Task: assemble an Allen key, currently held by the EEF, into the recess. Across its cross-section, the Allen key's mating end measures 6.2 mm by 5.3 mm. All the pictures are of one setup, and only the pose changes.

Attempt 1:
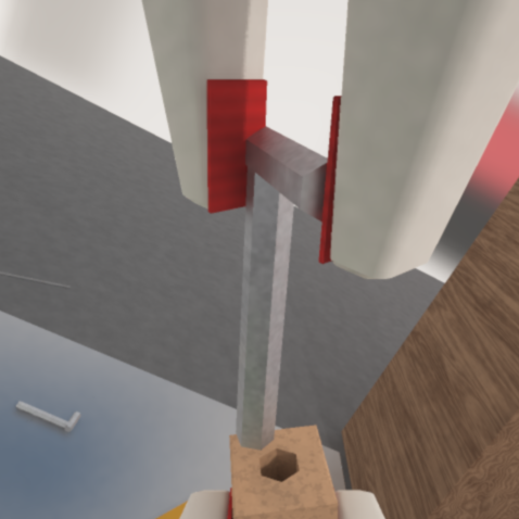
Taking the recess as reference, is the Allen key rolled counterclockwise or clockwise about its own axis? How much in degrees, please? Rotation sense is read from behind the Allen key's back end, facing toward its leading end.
counterclockwise, 12.8°
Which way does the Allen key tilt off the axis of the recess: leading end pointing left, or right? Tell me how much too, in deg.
left, 5.6°

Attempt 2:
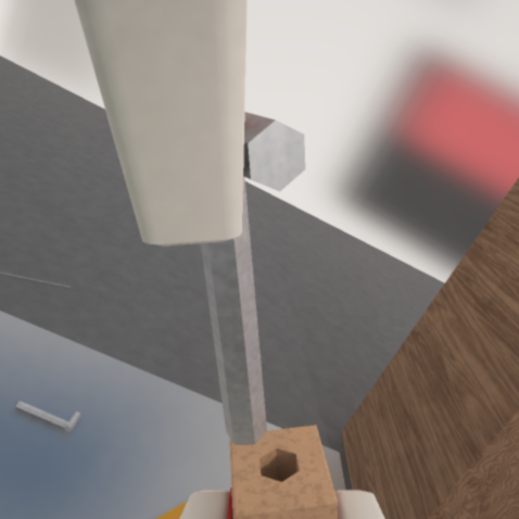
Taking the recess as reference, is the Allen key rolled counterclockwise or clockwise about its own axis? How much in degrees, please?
counterclockwise, 20.4°
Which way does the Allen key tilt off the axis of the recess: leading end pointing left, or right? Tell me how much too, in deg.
right, 1.7°

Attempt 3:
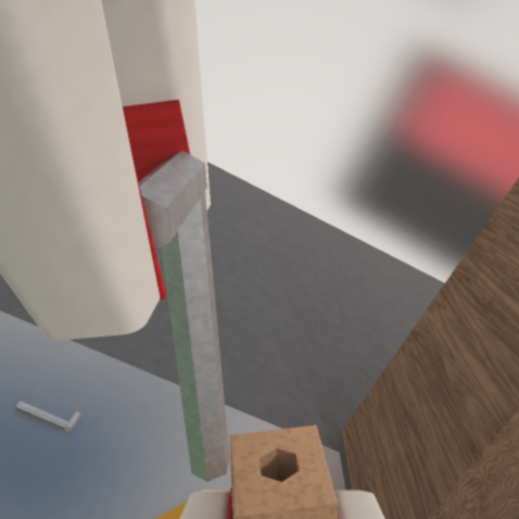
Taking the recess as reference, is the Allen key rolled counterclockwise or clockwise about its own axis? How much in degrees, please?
clockwise, 9.6°
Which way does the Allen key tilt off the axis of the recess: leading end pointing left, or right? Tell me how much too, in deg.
0.0°
